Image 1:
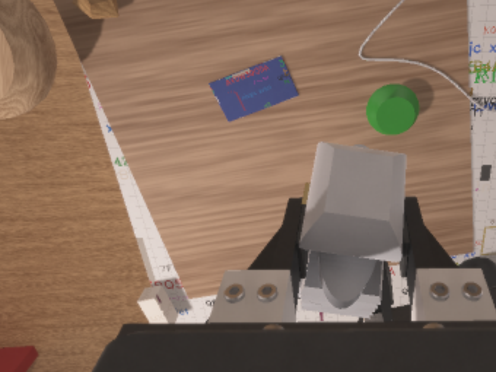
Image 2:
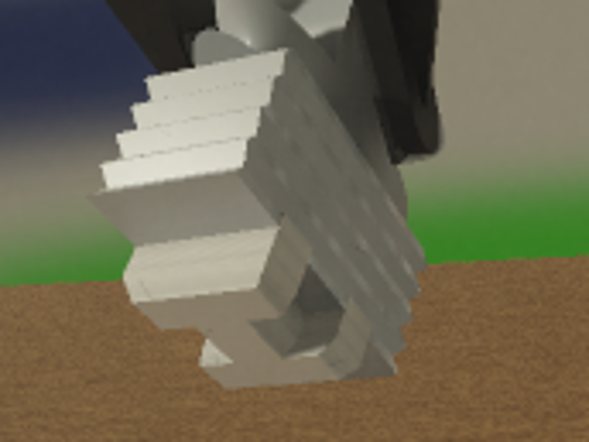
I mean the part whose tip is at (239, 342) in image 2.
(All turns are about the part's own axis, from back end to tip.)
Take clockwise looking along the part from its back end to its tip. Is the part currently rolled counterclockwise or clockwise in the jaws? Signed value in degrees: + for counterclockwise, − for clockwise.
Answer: -6.5
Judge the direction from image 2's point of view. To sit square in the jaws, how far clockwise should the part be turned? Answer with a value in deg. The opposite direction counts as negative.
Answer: 6.5
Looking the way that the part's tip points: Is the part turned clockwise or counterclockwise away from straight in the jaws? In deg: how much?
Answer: 6.5 deg clockwise
